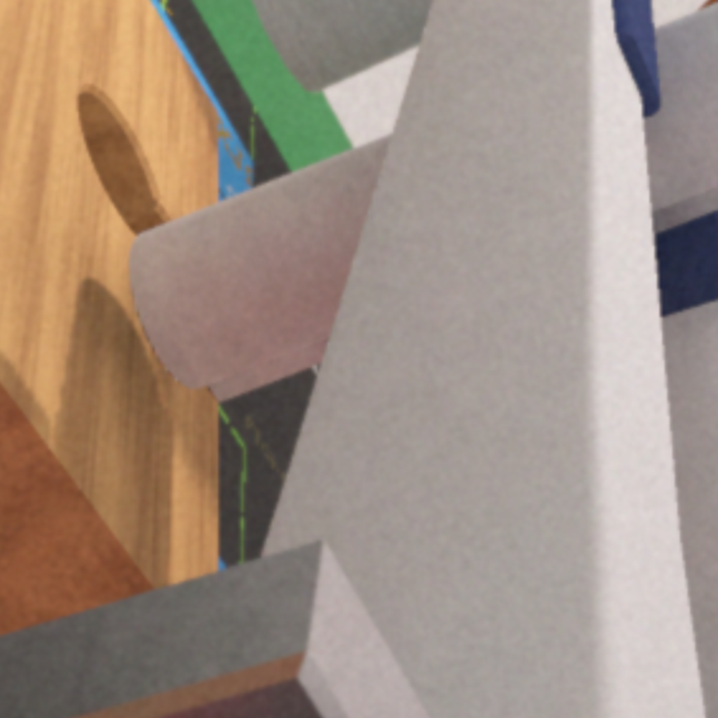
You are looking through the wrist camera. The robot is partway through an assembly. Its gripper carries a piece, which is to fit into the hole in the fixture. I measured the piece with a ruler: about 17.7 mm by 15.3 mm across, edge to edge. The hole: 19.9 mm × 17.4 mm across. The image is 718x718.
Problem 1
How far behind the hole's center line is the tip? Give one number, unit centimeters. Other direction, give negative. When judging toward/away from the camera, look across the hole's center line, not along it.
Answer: -2.2

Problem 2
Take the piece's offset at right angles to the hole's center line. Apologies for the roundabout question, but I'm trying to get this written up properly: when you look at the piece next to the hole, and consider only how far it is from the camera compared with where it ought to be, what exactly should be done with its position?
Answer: Move it farther from the camera

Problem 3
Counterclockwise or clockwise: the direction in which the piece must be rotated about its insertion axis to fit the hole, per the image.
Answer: counterclockwise

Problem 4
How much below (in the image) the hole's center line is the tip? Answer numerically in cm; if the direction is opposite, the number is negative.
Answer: 1.5

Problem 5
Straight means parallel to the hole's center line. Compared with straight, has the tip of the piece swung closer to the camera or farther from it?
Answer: farther

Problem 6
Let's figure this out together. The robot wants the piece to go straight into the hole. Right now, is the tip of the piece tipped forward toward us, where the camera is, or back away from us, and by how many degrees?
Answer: Back away from us, 4 degrees.
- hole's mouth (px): (122,165)
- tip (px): (166,311)
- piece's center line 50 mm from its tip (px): (666,114)
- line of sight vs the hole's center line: 74 deg
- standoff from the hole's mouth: 0.5 cm
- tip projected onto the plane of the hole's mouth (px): (122,331)
